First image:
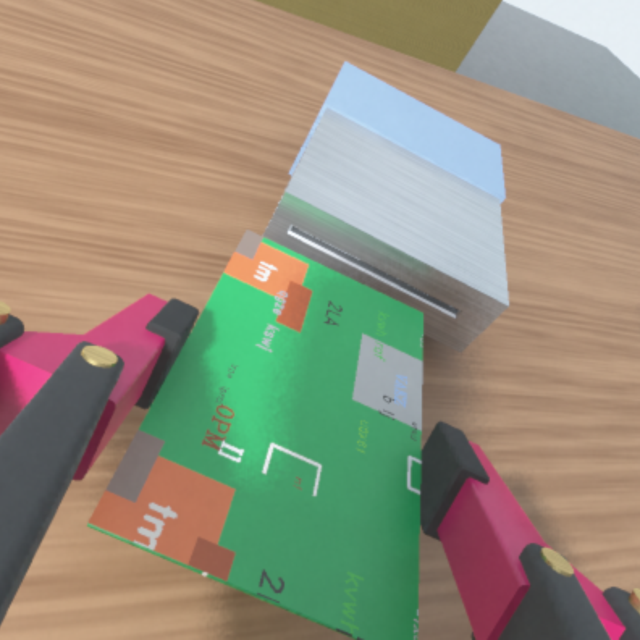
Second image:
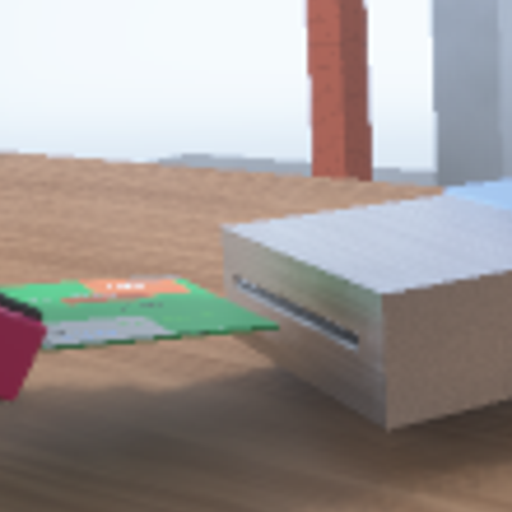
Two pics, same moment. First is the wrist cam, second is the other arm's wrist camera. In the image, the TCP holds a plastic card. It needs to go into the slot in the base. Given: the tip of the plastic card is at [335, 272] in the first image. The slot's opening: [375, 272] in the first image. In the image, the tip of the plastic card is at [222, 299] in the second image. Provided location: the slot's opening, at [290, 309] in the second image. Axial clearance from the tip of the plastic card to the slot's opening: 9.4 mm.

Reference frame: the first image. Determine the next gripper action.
Tilt the plastic card's back end 5 degrees further from the camera, pivoting on its tip. Move the plastic card 11 mm to the right and 4 mm further from the camera. Then guide it straight in.
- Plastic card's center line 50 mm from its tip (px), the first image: [301, 411]
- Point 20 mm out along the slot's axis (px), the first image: [365, 319]
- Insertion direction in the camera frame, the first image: [0.22, -0.59, 0.77]
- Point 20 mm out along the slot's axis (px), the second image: [192, 327]
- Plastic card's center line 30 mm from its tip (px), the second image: [70, 311]
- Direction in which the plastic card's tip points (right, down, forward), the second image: [0.84, -0.01, 0.54]
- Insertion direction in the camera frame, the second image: [0.84, -0.11, 0.53]
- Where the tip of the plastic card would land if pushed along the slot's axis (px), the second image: [265, 292]
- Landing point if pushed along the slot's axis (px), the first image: [341, 252]
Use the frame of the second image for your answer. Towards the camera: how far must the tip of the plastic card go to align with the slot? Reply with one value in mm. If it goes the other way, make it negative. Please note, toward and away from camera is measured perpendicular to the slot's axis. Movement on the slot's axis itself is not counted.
11
